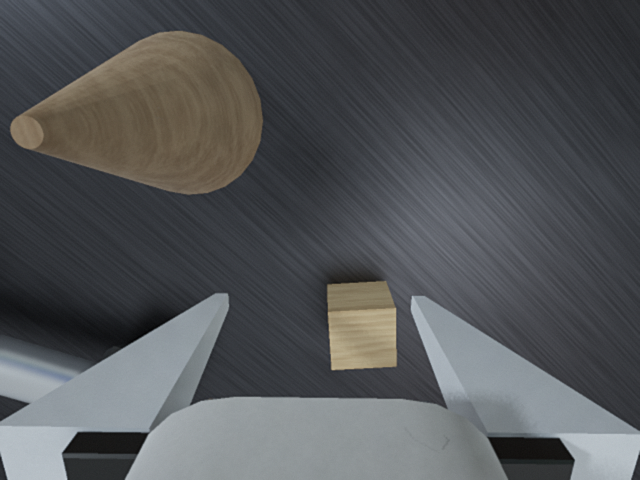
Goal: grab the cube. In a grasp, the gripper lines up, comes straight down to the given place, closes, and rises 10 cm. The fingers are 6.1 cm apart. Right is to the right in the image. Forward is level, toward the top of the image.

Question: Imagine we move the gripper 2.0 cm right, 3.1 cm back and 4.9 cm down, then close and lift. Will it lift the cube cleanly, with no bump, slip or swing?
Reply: Yes.

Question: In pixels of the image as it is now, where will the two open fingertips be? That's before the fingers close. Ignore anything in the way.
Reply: [297, 313] and [427, 315]

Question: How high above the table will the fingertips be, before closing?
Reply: 1.2 cm
